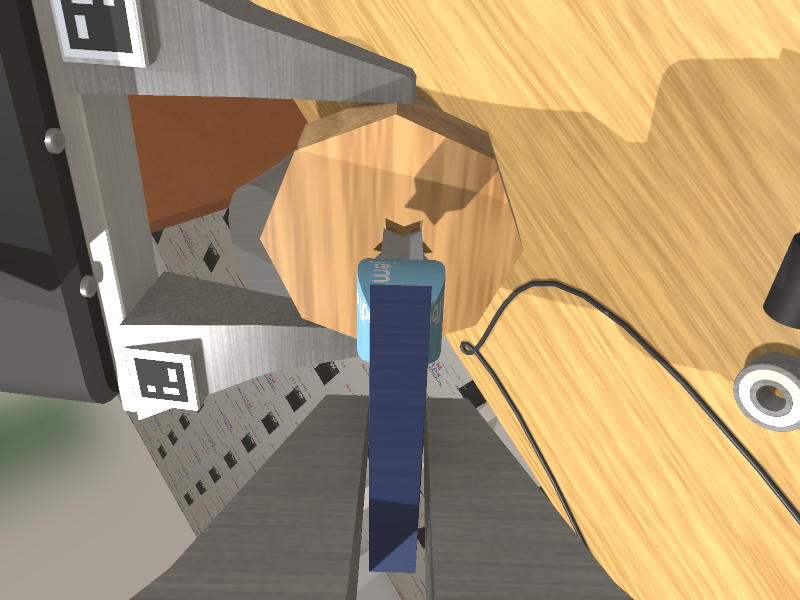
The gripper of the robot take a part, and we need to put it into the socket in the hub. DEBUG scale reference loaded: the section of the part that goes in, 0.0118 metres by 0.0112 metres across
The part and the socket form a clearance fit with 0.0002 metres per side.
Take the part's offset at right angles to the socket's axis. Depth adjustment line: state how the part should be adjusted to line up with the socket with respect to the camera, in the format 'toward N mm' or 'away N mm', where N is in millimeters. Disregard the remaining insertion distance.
away 2.5 mm
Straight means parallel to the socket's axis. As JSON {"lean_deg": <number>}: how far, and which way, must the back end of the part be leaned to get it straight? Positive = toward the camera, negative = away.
{"lean_deg": -7}
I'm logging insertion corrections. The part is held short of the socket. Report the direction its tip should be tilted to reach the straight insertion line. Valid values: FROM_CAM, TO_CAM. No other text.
TO_CAM
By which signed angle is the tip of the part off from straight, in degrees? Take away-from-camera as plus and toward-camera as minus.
+7°
